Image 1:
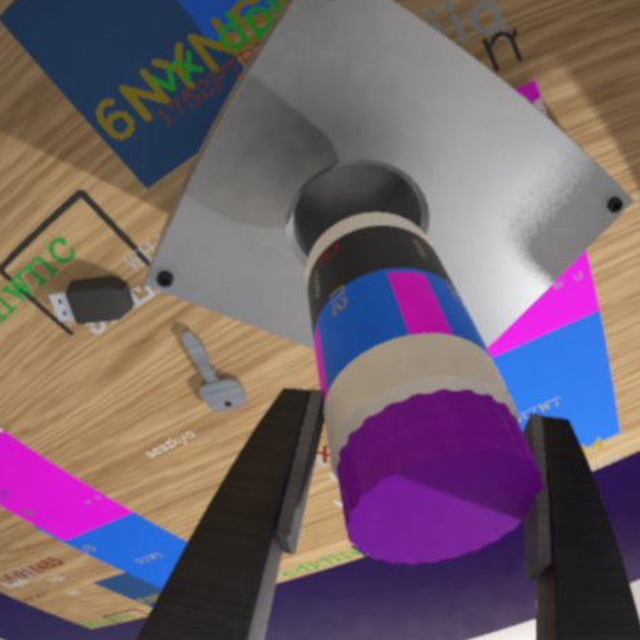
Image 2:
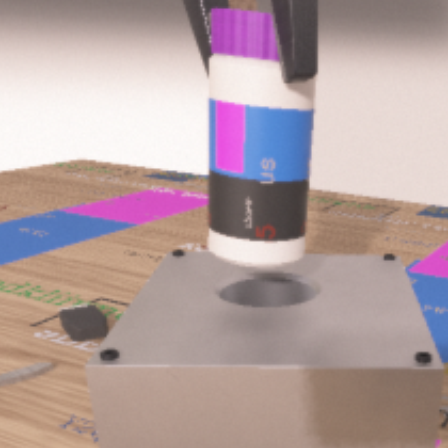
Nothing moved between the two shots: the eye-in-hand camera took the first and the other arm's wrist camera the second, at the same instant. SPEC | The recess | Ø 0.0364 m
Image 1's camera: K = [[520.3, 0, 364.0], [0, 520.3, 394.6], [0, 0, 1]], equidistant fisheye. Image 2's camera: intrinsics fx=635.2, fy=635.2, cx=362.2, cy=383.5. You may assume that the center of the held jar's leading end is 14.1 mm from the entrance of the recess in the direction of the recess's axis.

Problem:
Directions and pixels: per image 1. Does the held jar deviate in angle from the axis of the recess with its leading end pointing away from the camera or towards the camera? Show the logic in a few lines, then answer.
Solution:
If it were straight, the held jar would be seen about 35° from end-on
It's seen about 32° from end-on
Its back end leans 35 - 32 = 3° towards the camera, so its leading end points away from the camera
Answer: away

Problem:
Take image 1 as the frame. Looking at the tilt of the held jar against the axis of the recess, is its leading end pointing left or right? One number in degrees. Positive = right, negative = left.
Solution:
-2

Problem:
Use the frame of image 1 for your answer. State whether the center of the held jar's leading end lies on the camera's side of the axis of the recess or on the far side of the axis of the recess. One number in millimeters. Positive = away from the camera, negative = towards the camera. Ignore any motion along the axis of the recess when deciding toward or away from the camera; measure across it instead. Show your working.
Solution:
Image 1: leading end at (370, 268), recess at (358, 225)
Image 2: leading end at (256, 254), recess at (268, 288)
Let g be the gap along the axis, d the offset away from image 1's camera, and s the offset to the right in image 1
s ≈ 0.4 mm
In image 1 it looks 11.6 mm out along the axis: 0.5 g + 0.86 d = 11.6
In image 2 it looks 12.1 mm out along the axis: 0.94 g - 0.22 d - 0.25 s = 12.1
Solving: g = 14.2 mm, d = 5.2 mm
Answer: 5.2
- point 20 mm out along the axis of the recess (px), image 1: (367, 264)
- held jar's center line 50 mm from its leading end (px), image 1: (412, 401)
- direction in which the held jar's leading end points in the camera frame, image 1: [-0.15, -0.69, 0.71]
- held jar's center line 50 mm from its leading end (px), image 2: (262, 105)
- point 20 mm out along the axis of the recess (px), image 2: (266, 235)
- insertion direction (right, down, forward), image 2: [-0.04, 0.88, 0.46]
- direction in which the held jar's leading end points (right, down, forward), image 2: [-0.11, 0.89, 0.45]
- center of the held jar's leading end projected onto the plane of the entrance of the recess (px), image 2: (258, 291)
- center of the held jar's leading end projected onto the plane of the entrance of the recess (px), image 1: (363, 240)

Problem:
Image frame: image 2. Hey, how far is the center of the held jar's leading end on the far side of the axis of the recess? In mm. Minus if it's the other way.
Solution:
-3.7

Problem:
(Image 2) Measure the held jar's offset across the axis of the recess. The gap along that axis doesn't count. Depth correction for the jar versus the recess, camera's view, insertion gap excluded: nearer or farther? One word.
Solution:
farther
